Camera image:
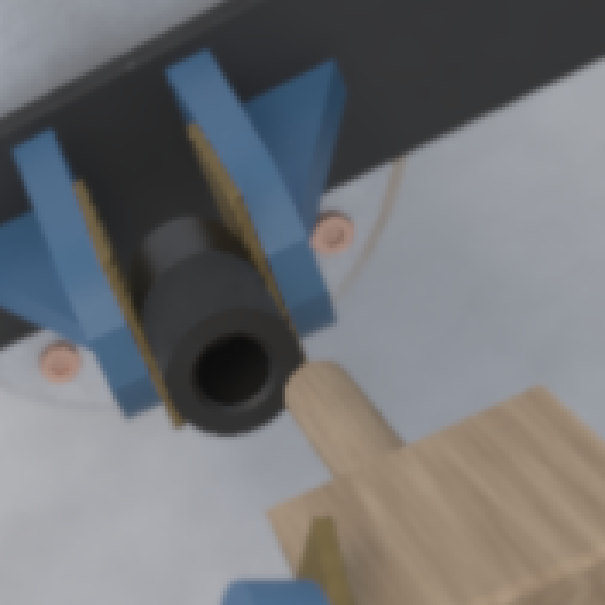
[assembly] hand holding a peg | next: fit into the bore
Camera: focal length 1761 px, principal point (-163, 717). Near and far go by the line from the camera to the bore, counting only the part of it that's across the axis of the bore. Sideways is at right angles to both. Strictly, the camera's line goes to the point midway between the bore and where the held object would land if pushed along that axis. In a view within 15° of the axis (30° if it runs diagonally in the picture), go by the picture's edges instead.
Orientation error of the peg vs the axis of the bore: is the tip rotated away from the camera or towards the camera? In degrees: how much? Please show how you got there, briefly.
If it were straight, the peg would be seen about 26° from end-on
It's seen about 23° from end-on
Its tail end leans 26 - 23 = 3° towards the camera, so its tip points away from the camera
Answer: away, 3°

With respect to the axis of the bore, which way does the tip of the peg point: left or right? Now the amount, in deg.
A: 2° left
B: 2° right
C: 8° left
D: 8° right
A

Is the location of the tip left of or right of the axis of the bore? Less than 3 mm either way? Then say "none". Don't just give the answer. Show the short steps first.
Tip at (318, 393), bore at (234, 373)
Gap along the axis ≈ 4.9 mm
Pushed straight in, it lands at (305, 369)
Its miss has a component of 64.6 px right
Scale that way ≈ 13.02 px/mm
Offset = 64.6 / 13.02 = 5.0 mm
Answer: right

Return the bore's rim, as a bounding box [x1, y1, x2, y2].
[197, 338, 271, 407]

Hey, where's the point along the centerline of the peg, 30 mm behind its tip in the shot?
(429, 543)

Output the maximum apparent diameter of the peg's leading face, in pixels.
71 px

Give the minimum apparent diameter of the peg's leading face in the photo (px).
62 px

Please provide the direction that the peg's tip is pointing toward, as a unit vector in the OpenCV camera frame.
[0.01, -0.48, 0.88]

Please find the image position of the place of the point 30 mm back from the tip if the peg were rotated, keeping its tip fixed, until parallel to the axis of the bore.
(421, 574)

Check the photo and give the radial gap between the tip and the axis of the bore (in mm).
5.6 mm
